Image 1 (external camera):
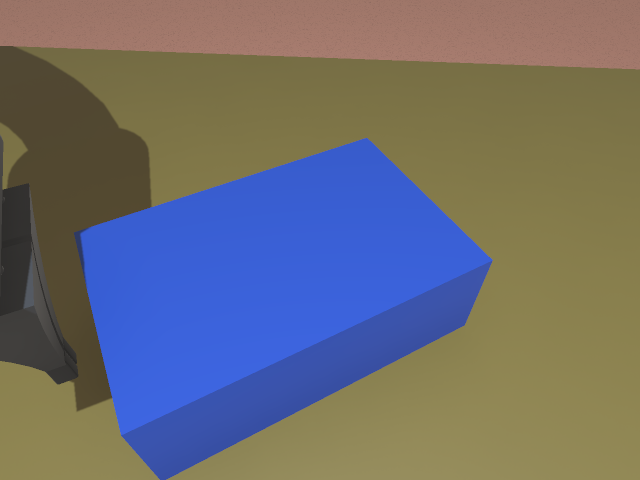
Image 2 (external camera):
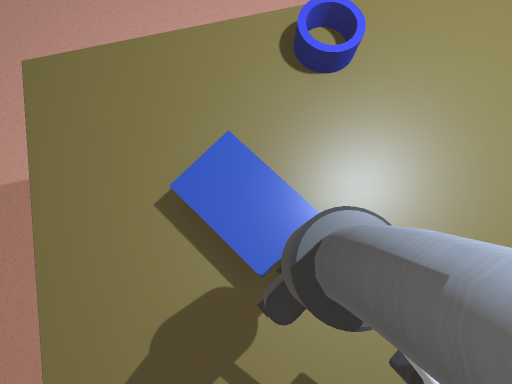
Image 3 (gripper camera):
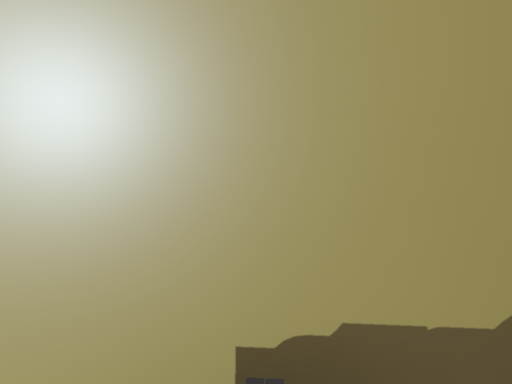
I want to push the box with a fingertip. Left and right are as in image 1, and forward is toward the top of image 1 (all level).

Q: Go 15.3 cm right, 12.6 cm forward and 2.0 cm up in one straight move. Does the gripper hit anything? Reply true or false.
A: true
